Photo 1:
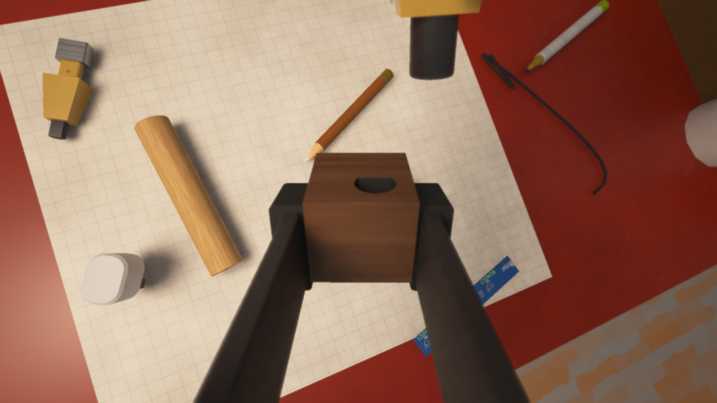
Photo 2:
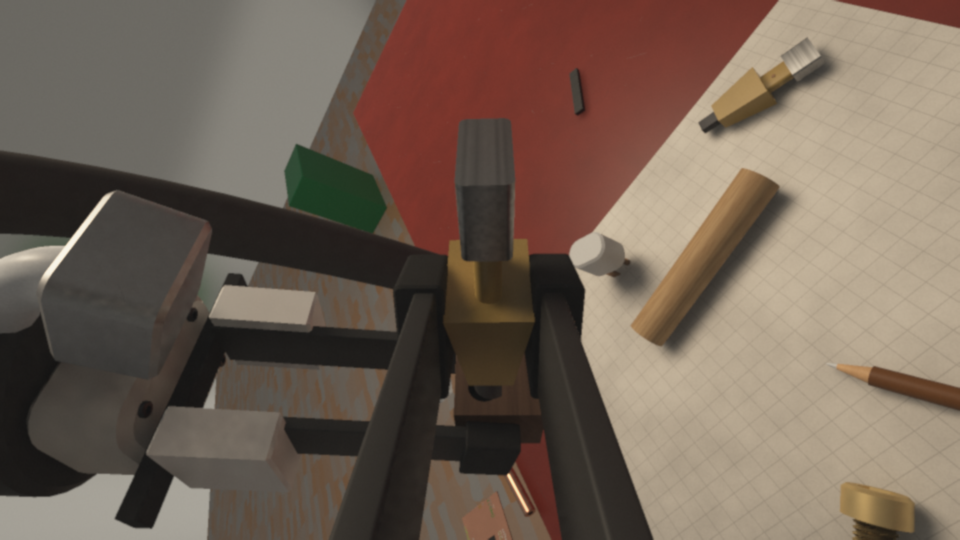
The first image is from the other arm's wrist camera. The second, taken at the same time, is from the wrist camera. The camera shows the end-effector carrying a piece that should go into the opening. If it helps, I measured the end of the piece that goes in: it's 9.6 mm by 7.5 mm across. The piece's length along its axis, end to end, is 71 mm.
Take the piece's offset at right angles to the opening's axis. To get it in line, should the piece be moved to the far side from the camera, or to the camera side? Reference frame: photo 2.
To the far side from the camera, 11.8 mm.
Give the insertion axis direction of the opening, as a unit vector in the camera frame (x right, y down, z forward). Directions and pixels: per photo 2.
[0.02, 0.63, 0.77]
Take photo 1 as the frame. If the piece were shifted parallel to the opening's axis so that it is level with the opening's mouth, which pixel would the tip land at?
(420, 178)
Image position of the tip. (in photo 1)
(431, 75)
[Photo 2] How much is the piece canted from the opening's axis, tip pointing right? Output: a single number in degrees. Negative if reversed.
1
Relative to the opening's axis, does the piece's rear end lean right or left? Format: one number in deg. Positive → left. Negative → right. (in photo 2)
1
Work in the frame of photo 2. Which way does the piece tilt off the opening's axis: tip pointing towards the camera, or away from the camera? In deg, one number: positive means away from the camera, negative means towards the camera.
-3
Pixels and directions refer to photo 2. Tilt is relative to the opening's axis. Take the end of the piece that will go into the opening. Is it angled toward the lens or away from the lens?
Toward the lens
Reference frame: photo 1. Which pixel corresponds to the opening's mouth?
(375, 183)
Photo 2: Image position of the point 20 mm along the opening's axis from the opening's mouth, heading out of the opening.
(483, 355)
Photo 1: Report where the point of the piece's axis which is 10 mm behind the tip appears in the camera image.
(434, 23)
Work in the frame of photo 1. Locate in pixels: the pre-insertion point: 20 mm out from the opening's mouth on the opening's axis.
(377, 103)
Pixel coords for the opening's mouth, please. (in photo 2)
(484, 386)
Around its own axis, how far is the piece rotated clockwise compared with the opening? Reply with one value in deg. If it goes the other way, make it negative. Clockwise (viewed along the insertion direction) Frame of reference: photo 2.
0
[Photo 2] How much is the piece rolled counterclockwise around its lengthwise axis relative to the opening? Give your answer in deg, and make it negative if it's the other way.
0
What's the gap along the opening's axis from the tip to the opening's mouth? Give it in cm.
2.53 cm
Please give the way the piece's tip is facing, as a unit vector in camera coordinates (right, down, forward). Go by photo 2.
[0.04, 0.67, 0.74]
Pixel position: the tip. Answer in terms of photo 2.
(491, 383)
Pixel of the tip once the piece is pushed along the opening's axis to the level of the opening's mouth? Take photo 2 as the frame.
(491, 421)
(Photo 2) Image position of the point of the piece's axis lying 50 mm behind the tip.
(487, 249)
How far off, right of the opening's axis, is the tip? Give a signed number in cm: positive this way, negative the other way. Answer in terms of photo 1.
1.14
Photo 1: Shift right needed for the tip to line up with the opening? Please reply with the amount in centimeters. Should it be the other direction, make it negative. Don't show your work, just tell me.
-1.14
